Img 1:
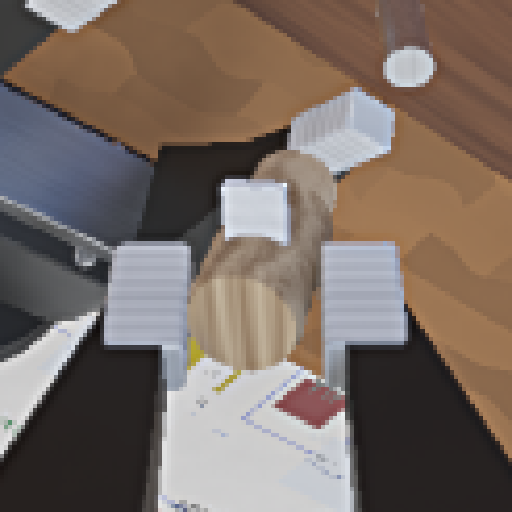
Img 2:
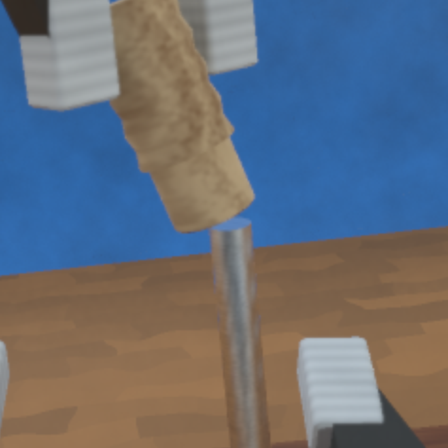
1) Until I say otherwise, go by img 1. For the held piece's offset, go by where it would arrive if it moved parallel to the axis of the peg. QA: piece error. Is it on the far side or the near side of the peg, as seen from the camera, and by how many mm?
Far side, 13.0 mm

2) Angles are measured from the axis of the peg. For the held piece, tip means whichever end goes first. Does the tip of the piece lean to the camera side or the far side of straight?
It leans to the far side, by 14°.

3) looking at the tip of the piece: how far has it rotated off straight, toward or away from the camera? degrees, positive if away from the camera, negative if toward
+14°

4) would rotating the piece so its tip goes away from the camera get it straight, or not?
no

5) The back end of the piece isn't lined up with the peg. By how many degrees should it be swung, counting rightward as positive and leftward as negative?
+11°

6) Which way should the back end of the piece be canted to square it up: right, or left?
It should be canted right.

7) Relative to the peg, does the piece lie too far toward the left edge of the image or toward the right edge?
It lies too far toward the left edge.

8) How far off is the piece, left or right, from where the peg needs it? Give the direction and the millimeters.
18.0 mm left
